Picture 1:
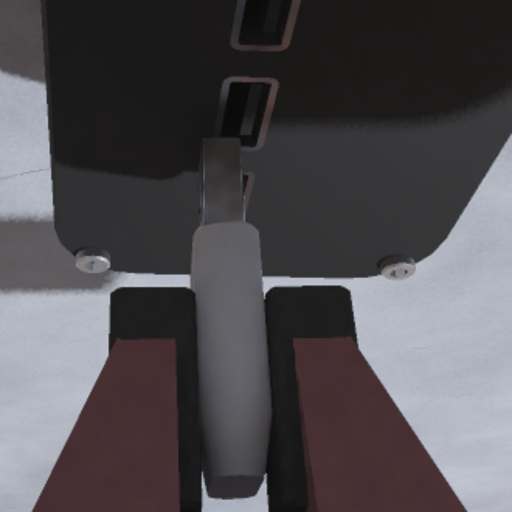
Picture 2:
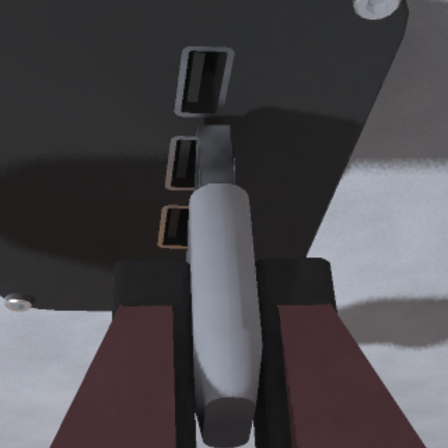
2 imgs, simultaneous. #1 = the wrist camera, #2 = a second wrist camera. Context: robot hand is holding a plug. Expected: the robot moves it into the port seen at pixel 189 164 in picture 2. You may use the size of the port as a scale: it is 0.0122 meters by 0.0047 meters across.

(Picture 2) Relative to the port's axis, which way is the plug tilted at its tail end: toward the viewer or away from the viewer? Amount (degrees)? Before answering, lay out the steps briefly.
Tip at (212, 154)
30 mm back along its center line: (224, 356)
If it were straight, that would be at (224, 368)
The difference has a component of 9.9 px toward the viewer
At about 3.2 px/mm, that's 9.9 / 3.2 = 3.1 mm
Its tail end leans asin(3.1 / 30) = 6° that way, so its tip points away from the viewer
So: toward, 6 deg
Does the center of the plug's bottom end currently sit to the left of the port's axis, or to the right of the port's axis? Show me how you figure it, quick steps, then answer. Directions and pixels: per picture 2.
Tip at (212, 154), port at (189, 164)
Gap along the axis ≈ 2.4 mm
Pushed straight in, it lands at (211, 139)
Its miss has a component of 22.8 px to the right
Scale that way ≈ 7.11 px/mm
Offset = 22.8 / 7.11 = 3.2 mm
So: right
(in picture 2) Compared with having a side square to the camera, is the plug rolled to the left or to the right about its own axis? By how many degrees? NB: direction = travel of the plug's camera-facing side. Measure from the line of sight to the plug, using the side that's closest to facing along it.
right, 5 deg
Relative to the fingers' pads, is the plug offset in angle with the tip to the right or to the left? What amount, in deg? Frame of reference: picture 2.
0 deg
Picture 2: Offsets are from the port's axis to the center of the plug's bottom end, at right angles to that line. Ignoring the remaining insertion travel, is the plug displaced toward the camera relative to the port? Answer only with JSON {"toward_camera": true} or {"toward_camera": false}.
{"toward_camera": true}
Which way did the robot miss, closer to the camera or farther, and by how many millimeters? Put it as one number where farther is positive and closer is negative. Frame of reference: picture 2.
-5.8 mm
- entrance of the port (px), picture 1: (243, 115)
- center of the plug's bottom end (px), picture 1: (218, 161)
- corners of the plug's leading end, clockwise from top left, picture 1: (201, 136), (240, 136), (233, 184), (197, 185)
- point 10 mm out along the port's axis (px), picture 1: (249, 186)
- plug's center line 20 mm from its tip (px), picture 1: (226, 319)
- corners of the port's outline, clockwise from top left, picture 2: (176, 139), (210, 140), (201, 187), (170, 186)
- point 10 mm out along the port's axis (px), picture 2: (191, 225)
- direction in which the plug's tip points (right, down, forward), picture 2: [0.00, -0.75, 0.66]
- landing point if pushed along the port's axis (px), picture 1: (217, 146)
